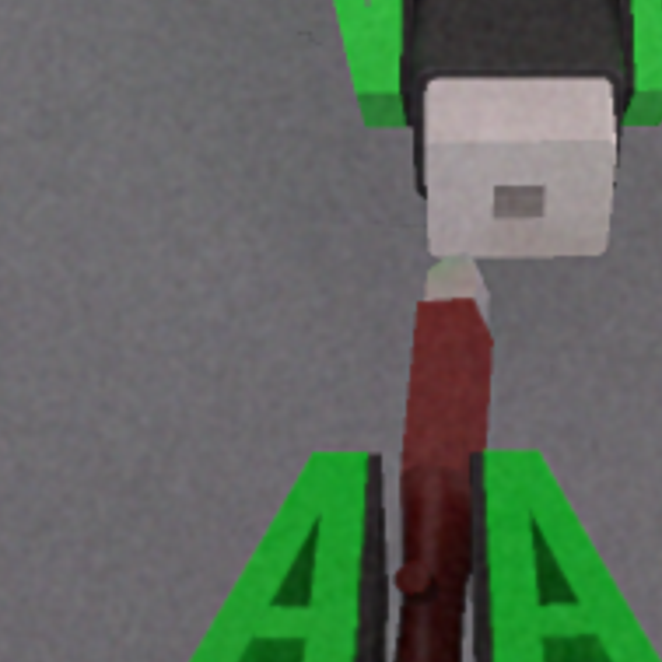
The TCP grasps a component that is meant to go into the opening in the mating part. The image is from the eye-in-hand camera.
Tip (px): (460, 259)
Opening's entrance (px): (519, 201)
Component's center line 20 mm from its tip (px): (445, 447)
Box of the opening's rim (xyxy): [492, 184, 547, 218]
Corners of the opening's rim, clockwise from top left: (493, 185), (547, 184), (545, 217), (492, 218)
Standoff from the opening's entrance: 6.8 mm
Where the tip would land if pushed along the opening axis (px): (460, 202)
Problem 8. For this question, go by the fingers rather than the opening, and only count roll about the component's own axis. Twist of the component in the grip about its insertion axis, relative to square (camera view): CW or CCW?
CCW
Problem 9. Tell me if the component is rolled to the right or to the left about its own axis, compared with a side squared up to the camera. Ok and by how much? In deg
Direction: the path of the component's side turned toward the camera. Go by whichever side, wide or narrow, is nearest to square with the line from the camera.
17 deg left
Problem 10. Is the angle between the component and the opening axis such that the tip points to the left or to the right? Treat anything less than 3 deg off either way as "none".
Right
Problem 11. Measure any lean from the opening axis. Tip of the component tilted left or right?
Right
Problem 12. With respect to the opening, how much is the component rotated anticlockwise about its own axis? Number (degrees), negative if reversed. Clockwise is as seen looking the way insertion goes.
+14
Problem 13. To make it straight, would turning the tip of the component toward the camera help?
No
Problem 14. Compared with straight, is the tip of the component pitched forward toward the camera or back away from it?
The tip is pitched forward toward the camera.
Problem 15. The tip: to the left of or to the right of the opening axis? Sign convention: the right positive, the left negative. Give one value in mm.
-5.7
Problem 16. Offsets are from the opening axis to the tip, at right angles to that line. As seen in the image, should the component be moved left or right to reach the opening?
Right
